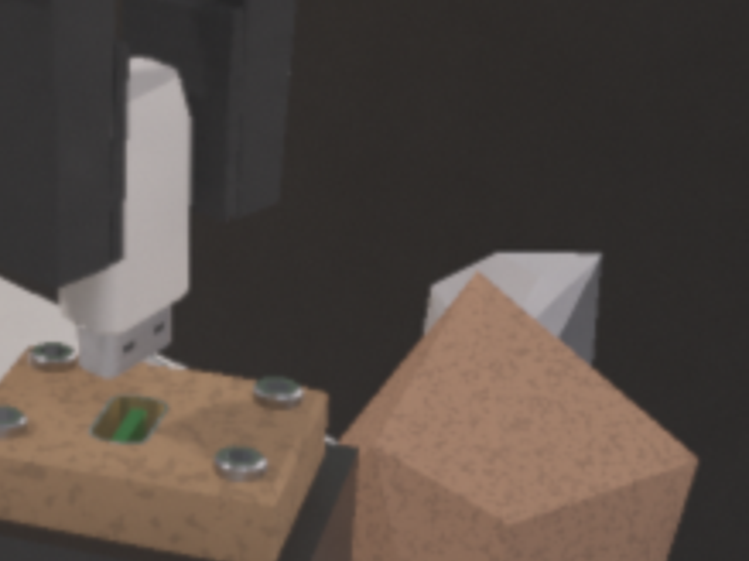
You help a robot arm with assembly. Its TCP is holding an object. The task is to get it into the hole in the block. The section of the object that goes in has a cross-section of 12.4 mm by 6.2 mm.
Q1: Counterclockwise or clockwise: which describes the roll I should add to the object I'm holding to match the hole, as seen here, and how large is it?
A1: Counterclockwise, 25°.
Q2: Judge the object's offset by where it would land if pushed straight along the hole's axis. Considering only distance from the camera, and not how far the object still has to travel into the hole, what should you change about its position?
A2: Move it farther from the camera
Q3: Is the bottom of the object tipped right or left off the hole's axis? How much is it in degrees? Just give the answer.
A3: right, 2°
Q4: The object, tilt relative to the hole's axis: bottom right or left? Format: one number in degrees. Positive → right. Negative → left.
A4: +2
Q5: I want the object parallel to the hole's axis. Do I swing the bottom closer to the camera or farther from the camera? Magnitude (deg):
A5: closer, 9°
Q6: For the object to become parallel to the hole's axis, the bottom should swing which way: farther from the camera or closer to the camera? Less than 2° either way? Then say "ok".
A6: closer
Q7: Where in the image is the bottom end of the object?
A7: (124, 352)
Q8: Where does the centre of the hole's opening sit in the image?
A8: (128, 419)
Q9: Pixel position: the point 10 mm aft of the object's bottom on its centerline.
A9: (124, 282)
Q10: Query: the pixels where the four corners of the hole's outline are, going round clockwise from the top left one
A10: (117, 394), (168, 402), (141, 446), (87, 436)
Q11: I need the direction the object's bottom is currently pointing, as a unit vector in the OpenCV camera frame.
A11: [0.06, 0.89, 0.46]
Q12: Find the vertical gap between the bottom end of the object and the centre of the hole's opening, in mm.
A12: 11 mm
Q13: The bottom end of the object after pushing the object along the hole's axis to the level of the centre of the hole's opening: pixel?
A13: (122, 429)
